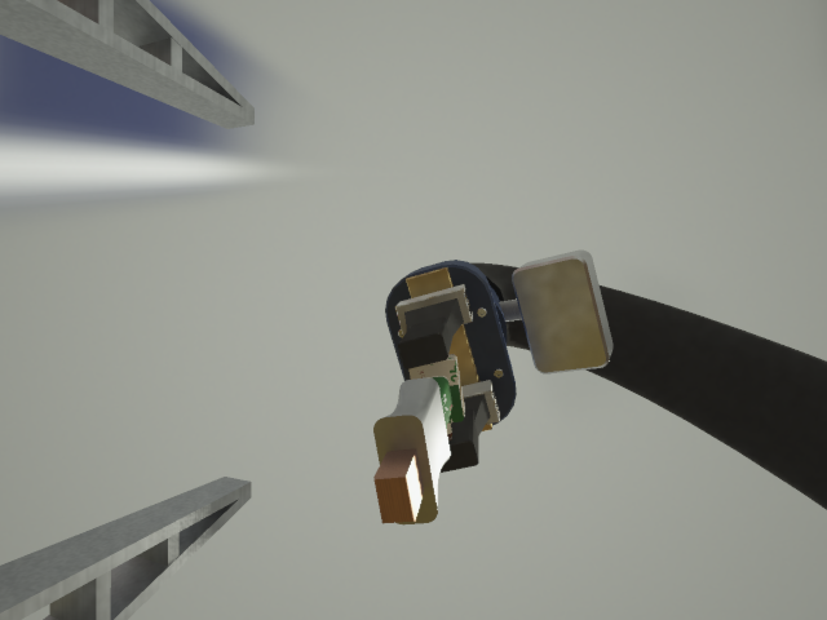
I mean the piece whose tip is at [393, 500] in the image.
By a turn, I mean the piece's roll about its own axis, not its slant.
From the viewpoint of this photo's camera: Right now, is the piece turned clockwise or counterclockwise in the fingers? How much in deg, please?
Clockwise, 6 degrees
